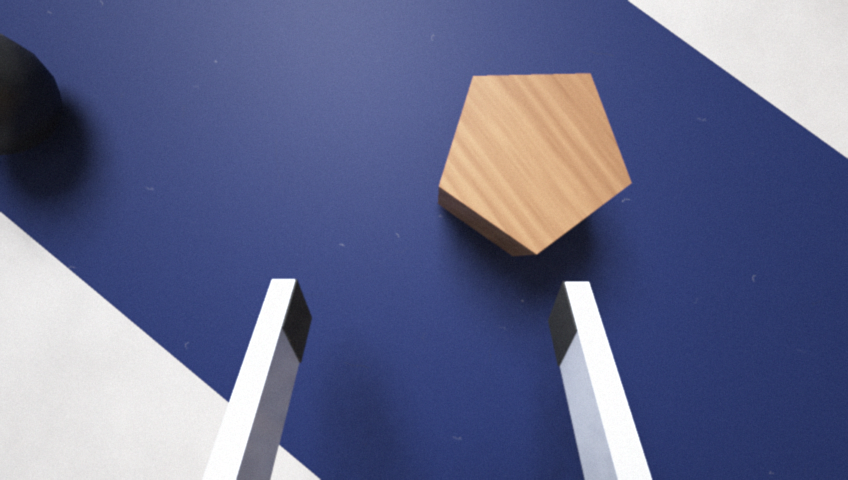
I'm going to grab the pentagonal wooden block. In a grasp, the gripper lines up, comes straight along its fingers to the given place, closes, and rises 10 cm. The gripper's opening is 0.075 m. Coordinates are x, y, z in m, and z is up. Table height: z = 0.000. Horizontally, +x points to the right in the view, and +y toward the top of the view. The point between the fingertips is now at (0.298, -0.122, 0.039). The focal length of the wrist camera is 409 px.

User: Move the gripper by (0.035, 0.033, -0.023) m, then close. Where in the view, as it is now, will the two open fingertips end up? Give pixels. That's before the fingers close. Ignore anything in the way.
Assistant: (424, 201) and (633, 202)

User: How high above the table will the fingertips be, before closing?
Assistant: 0.015 m

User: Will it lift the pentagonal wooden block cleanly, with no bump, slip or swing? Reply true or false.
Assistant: true

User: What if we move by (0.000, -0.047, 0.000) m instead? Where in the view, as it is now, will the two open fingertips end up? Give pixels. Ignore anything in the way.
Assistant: (302, 458) and (557, 462)
